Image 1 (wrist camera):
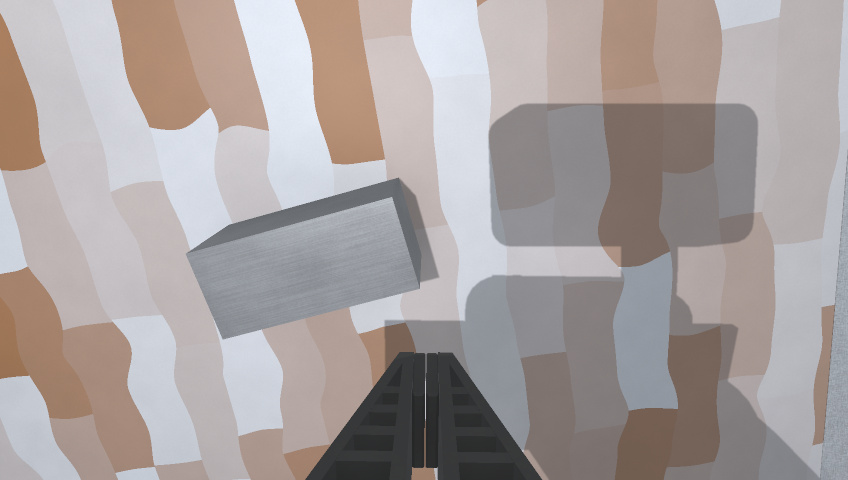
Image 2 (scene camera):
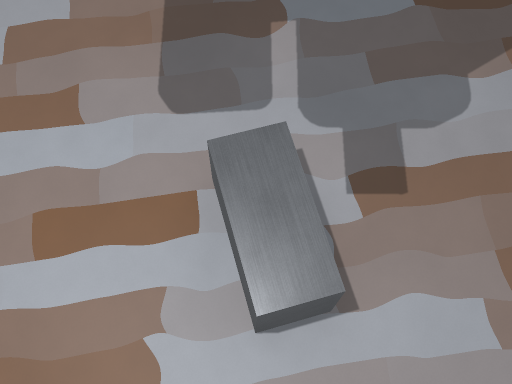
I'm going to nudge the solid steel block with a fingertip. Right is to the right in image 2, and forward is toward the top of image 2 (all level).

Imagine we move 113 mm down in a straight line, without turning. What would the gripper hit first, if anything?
Nothing
